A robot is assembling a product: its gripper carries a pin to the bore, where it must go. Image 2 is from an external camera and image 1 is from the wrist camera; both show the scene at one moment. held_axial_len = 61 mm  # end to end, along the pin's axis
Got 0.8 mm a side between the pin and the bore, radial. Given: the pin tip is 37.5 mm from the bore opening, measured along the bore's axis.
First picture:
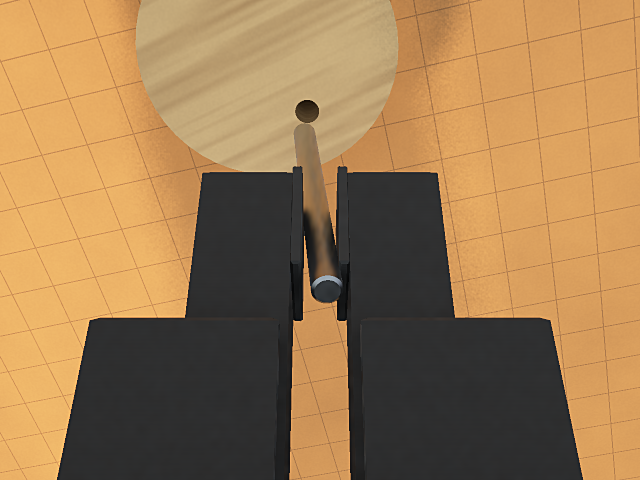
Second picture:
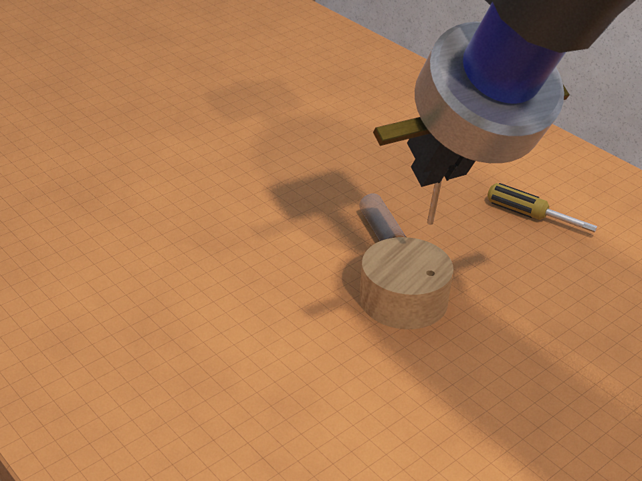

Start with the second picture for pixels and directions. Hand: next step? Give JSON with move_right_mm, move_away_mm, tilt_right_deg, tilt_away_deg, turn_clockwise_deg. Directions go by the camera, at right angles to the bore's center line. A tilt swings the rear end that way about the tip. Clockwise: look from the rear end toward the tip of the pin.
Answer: {"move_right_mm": 4.8, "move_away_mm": -6.4, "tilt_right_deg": -3, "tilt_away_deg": -2, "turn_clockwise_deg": 0}
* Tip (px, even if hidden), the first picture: (304, 132)
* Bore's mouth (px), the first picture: (307, 111)
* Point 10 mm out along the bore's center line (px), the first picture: (306, 124)
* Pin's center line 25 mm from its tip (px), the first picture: (311, 182)
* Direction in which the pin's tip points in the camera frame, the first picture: [-0.07, -0.47, 0.88]
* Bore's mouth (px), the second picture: (430, 273)
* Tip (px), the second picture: (430, 223)
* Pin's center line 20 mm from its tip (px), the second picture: (434, 198)
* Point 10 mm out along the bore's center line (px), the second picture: (432, 261)
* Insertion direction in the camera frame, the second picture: [-0.04, 0.79, 0.61]
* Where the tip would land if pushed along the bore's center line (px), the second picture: (424, 266)
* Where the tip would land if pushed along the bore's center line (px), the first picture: (307, 80)
